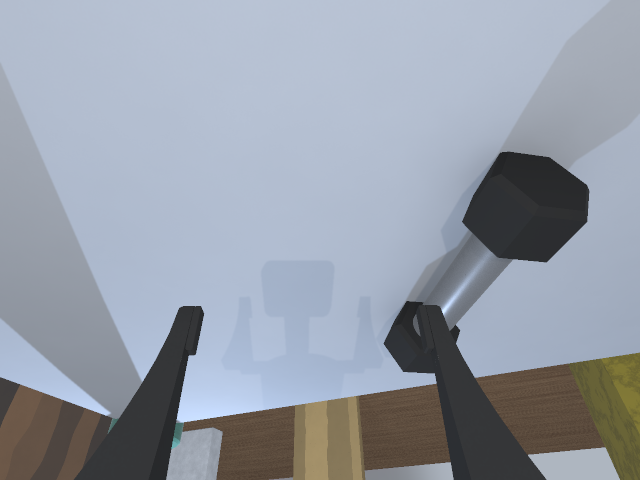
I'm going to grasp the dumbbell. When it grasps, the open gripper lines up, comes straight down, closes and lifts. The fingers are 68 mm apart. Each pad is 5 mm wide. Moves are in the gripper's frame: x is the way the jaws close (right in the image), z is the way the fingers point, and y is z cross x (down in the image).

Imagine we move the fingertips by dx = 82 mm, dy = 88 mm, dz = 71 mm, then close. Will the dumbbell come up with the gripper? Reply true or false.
true

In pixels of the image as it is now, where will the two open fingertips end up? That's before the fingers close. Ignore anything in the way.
(389, 282) and (498, 282)

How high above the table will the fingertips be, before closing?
16 mm
